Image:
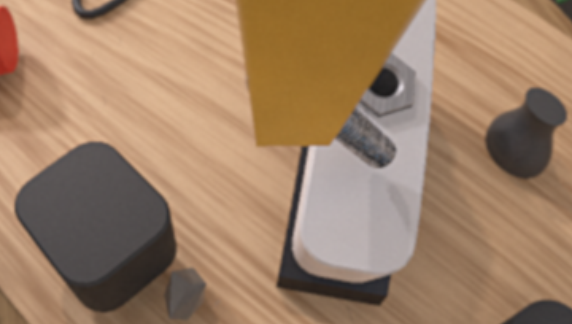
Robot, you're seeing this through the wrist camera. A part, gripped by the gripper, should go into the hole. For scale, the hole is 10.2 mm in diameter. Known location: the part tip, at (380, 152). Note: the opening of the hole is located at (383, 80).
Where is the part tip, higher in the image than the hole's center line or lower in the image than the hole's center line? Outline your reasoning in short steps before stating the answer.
Tip at (380, 152), hole at (383, 80)
Gap along the axis ≈ 3.8 mm
Pushed straight in, it lands at (377, 156)
Its miss has a component of 76.6 px toward the bottom of the picture
Scale that way ≈ 3.21 px/mm
Offset = 76.6 / 3.21 = 23.9 mm
Answer: lower
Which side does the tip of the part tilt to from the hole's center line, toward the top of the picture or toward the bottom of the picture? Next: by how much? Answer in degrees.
4° down
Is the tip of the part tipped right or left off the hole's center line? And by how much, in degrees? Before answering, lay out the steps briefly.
Tip at (380, 152)
20 mm back along its center line: (350, 126)
If it were straight, that would be at (398, 126)
The difference has a component of 45.0 px left
At about 4.05 px/mm, that's 45.0 / 4.05 = 11.1 mm
Its rear end leans asin(11.1 / 20) = 34° that way, so its tip points right
Answer: 34° right
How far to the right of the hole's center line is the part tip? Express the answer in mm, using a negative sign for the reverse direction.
-3.9
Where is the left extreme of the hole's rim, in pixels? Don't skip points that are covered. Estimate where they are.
(367, 79)
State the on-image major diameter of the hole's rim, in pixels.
34
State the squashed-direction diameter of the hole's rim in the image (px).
29
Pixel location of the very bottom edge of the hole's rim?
(385, 95)
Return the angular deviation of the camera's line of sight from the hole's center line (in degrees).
29
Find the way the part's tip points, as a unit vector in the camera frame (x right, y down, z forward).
[0.58, 0.19, 0.79]
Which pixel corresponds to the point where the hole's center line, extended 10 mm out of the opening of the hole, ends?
(391, 65)
